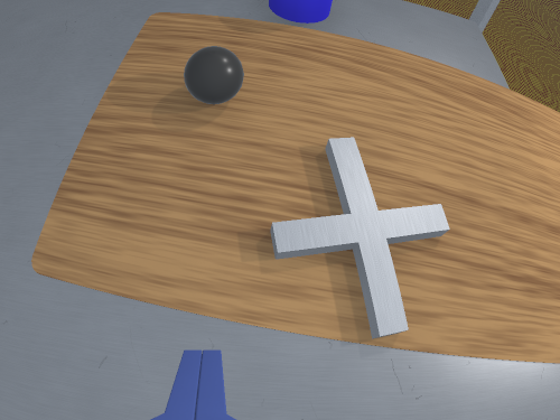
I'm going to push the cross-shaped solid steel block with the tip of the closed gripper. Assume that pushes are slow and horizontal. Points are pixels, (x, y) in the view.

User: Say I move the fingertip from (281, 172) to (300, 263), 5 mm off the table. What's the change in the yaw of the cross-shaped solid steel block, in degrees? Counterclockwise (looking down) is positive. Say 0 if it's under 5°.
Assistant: 29

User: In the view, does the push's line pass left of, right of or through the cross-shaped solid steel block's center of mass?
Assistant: Left of it

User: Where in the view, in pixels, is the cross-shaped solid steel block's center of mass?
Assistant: (365, 229)
